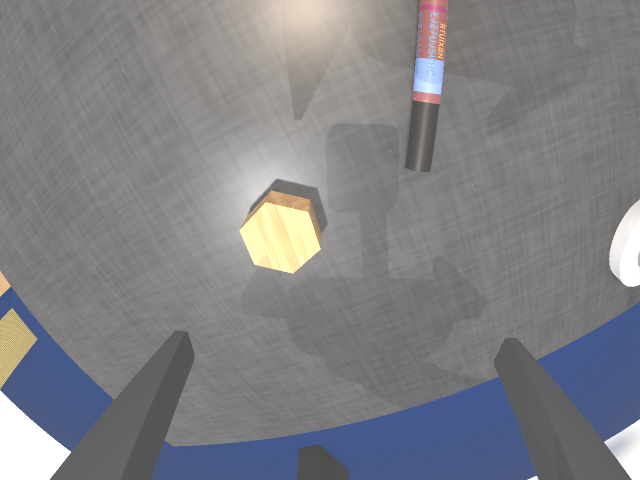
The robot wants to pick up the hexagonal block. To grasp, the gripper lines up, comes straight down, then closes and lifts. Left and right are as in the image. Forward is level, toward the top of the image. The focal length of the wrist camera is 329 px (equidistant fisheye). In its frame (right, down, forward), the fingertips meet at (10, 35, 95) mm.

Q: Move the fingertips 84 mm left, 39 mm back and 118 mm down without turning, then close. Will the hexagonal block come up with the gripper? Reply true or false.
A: false

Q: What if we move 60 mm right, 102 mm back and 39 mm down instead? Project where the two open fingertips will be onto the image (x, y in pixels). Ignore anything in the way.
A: (353, 415) and (502, 404)

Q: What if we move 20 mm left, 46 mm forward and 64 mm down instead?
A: (182, 152) and (420, 158)

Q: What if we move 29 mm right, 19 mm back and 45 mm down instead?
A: (294, 303) and (502, 305)

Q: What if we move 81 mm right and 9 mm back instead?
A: (439, 367) and (629, 341)
